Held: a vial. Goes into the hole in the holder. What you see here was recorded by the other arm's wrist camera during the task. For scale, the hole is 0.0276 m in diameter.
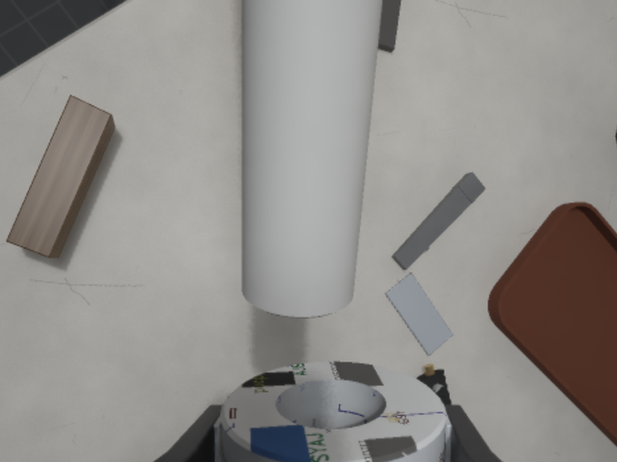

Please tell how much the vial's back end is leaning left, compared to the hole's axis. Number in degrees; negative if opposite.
-3

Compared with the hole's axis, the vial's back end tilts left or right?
right

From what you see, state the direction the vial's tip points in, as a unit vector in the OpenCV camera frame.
[-0.09, 0.88, 0.46]

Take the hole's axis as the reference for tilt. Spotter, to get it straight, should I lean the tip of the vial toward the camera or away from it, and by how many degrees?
Toward the camera, 10°

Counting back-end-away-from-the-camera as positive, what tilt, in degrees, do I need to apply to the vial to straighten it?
10 degrees

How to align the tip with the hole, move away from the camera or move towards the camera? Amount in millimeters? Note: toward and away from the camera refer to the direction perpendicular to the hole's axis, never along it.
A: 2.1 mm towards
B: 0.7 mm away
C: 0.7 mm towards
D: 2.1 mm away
D

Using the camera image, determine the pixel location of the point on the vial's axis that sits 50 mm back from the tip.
(309, 61)

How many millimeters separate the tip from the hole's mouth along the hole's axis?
28.6 mm

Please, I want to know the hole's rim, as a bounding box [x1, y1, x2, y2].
[275, 379, 385, 429]

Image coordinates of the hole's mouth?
(331, 402)

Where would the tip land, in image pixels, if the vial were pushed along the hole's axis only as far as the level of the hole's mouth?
(299, 406)

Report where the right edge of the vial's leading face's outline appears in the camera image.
(347, 297)

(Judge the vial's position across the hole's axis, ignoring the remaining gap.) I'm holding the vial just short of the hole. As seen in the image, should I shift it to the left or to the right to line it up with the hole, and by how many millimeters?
To the right, 8.0 mm

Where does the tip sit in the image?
(298, 294)

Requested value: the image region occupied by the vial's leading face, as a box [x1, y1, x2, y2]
[248, 274, 347, 318]
